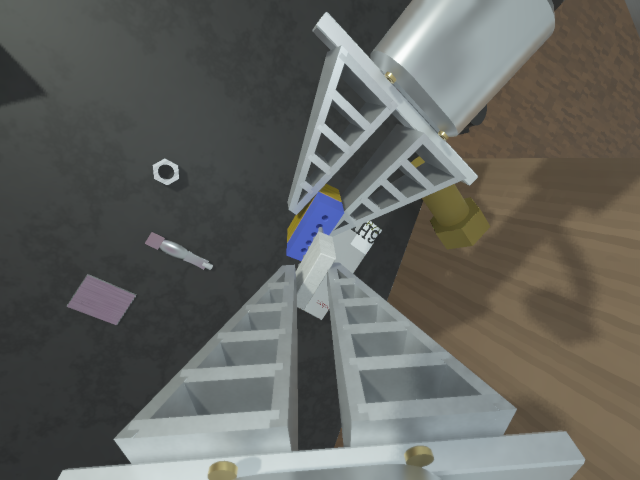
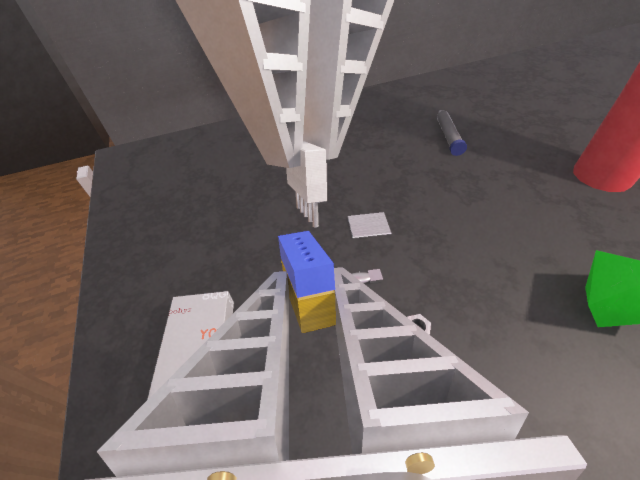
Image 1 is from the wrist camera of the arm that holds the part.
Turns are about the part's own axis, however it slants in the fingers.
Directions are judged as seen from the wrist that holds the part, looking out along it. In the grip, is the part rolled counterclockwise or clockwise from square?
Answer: clockwise

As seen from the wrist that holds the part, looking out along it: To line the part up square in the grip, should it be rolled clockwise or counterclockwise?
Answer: counterclockwise

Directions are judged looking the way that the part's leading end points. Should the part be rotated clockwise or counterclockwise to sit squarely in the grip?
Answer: counterclockwise
